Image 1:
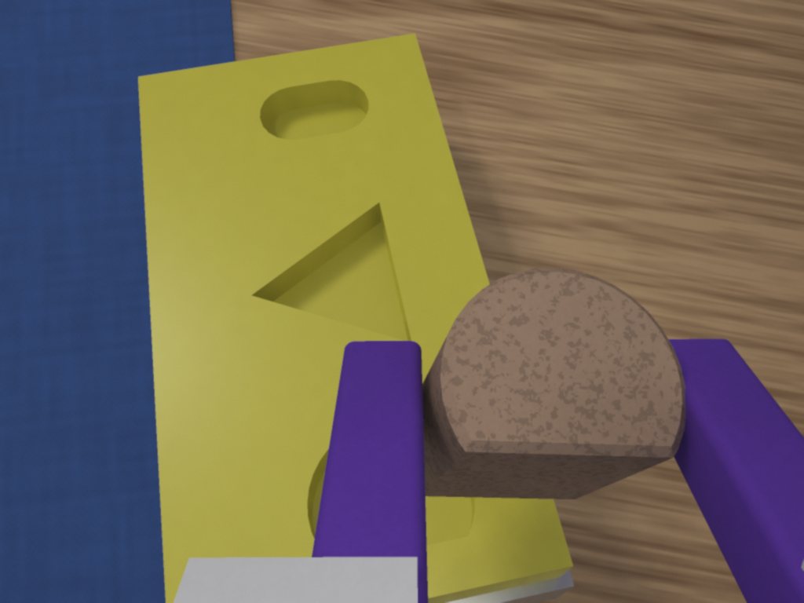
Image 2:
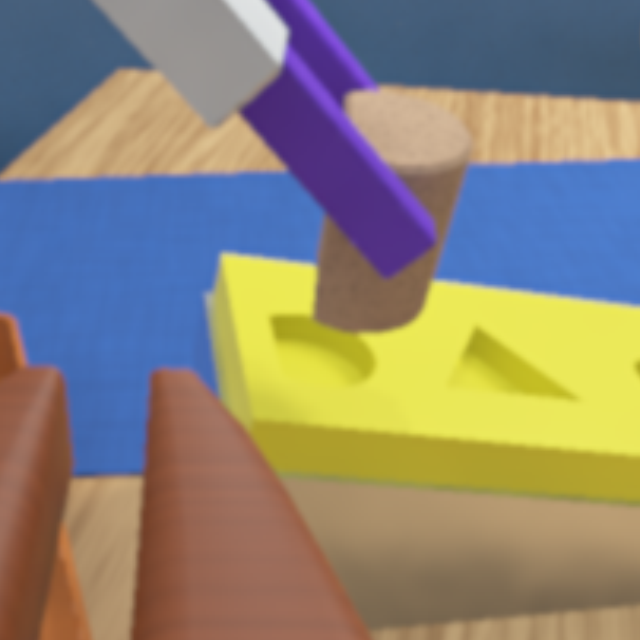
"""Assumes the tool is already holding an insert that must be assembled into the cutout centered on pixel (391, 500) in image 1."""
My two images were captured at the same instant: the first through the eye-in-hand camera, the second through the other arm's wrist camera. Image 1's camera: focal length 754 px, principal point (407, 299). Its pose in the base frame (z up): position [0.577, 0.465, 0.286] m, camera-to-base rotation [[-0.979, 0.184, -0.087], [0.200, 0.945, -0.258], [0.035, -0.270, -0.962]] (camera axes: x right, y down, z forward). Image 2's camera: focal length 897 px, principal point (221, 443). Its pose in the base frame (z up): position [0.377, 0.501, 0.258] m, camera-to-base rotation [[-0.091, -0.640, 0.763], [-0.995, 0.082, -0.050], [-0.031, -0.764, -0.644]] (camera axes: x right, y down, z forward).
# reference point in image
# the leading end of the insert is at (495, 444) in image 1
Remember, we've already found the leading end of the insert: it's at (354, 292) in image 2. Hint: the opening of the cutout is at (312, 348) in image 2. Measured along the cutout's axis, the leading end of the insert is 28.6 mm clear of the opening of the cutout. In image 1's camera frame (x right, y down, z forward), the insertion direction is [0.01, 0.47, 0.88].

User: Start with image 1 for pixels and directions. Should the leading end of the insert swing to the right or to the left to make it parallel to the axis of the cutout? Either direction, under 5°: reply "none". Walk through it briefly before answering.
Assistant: Leading end at (495, 444)
30 mm back along its center line: (544, 401)
If it were straight, that would be at (514, 382)
The difference has a component of 28.3 px to the right
At about 7.04 px/mm, that's 28.3 / 7.04 = 4.0 mm
Its back end leans asin(4.0 / 30) = 8° that way, so its leading end points to the left
=> right
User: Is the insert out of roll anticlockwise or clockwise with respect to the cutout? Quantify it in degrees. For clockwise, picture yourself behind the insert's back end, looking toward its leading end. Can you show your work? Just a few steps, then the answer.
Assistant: Across its leading end, its midline runs from (492, 381) to (498, 512)
Matched to the cutout, that would run from (480, 382) to (511, 511)
So it's rolled about 12° clockwise
=> 12° clockwise
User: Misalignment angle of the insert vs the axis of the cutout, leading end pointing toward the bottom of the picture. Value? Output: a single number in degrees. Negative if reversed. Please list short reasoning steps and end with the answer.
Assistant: Leading end at (495, 444)
30 mm back along its center line: (544, 401)
If it were straight, that would be at (514, 382)
The difference has a component of 18.4 px toward the bottom of the picture
At about 6.63 px/mm, that's 18.4 / 6.63 = 2.8 mm
Its back end leans asin(2.8 / 30) = 5° that way, so its leading end points toward the top of the picture
=> -5
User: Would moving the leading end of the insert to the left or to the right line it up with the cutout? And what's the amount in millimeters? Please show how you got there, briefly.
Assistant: Leading end at (495, 444), cutout at (391, 500)
Gap along the axis ≈ 28.6 mm
Pushed straight in, it lands at (482, 485)
Its miss has a component of 91.7 px to the right
Scale that way ≈ 4.75 px/mm
Offset = 91.7 / 4.75 = 19.3 mm
=> 19.3 mm left
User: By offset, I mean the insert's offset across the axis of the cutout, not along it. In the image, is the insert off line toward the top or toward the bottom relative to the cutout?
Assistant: Toward the top
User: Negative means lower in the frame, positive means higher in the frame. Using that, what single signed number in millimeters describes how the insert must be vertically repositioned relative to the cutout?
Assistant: -3.1 mm
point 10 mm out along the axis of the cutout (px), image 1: (389, 488)
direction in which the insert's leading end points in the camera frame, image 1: [-0.12, 0.38, 0.92]
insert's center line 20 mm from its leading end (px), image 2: (371, 216)
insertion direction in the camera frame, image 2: [-0.19, 0.76, 0.62]
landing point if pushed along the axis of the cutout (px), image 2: (322, 391)
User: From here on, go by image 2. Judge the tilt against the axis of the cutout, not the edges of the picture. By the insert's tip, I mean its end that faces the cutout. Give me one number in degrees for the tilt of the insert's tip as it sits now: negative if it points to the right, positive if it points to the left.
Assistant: -4°
